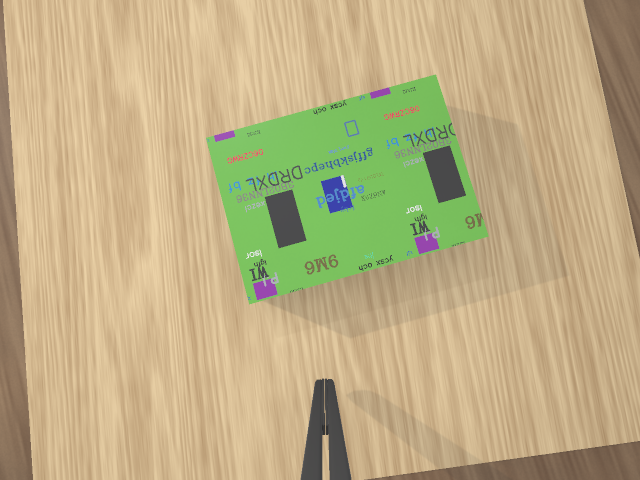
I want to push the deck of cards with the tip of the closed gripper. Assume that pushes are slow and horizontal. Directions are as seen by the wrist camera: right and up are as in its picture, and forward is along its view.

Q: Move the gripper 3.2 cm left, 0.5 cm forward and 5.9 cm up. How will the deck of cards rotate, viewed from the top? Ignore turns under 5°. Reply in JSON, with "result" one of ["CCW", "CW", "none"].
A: {"result": "CW"}

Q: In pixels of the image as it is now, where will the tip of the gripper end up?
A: (247, 235)

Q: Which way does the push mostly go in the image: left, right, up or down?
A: up

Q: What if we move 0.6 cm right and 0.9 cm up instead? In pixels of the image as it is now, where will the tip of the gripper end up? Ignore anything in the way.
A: (339, 360)

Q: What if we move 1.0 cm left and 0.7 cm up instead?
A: (300, 366)

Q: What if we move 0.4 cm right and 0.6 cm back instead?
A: (334, 390)

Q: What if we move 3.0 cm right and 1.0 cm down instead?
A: (398, 408)
